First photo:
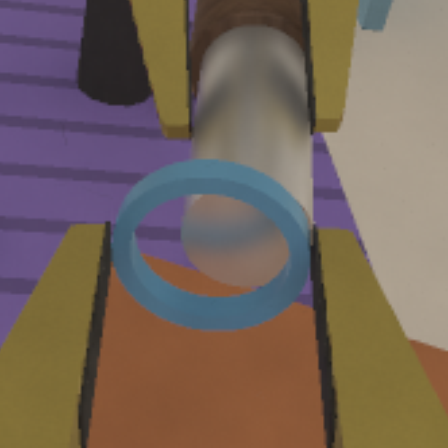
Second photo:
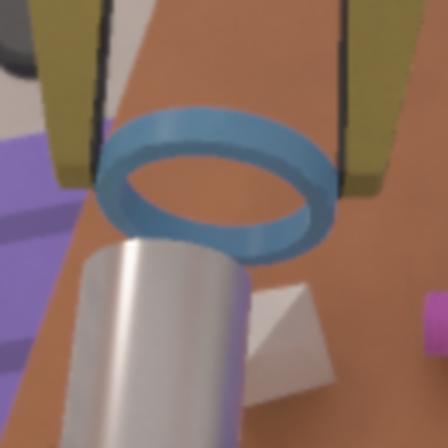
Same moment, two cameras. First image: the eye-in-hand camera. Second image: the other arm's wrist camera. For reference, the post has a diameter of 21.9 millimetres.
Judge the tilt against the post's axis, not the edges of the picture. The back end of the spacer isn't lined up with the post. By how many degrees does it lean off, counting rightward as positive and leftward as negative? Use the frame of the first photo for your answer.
-3°
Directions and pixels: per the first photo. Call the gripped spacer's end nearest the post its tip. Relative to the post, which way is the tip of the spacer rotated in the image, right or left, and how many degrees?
Right, 3 degrees
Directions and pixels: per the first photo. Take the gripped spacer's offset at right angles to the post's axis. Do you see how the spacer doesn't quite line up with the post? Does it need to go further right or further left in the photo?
It needs to go further right.
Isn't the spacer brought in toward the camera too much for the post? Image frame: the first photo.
Yes
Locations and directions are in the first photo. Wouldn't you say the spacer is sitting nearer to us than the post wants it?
Yes
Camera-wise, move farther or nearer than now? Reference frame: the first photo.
Farther
